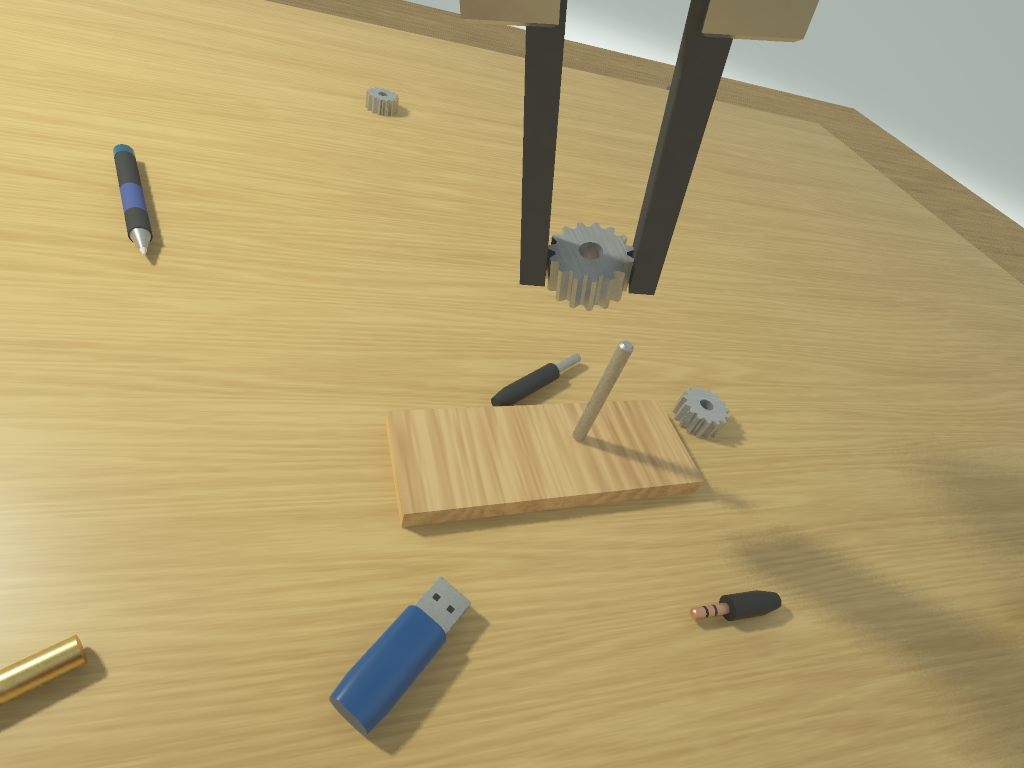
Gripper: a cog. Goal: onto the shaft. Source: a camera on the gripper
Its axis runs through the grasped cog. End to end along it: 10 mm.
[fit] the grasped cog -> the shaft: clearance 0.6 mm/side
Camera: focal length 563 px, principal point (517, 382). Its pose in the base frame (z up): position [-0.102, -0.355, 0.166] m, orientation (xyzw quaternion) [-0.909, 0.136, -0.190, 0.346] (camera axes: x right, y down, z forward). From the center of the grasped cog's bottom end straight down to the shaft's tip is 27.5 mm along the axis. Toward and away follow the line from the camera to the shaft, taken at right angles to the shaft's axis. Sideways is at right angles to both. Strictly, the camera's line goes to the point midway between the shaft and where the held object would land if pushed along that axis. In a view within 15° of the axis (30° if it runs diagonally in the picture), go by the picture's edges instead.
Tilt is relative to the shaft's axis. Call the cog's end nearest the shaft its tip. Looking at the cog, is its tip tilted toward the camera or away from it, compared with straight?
away
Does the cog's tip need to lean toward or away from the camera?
It needs to lean toward the camera.
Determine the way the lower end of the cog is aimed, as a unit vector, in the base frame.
[0.28, 0.07, -0.96]
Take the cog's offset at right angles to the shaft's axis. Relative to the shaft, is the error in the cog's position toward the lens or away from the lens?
Toward the lens
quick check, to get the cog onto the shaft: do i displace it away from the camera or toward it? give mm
away from the camera, 19.9 mm
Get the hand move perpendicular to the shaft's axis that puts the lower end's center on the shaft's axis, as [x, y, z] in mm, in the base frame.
[27.5, 0.8, 0.0]
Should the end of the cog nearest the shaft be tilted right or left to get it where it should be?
left
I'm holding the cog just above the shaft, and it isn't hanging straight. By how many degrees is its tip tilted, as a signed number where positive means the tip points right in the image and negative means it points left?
9°
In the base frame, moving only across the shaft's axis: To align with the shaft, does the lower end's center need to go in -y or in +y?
+y
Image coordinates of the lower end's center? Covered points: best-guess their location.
(586, 280)
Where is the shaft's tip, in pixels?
(627, 344)
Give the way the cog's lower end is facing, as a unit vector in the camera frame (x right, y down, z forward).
[-0.01, 0.57, 0.82]
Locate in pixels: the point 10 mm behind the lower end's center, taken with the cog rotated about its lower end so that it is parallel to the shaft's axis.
(599, 248)
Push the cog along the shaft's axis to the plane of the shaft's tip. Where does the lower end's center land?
(555, 353)
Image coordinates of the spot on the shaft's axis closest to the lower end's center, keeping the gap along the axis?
(664, 275)
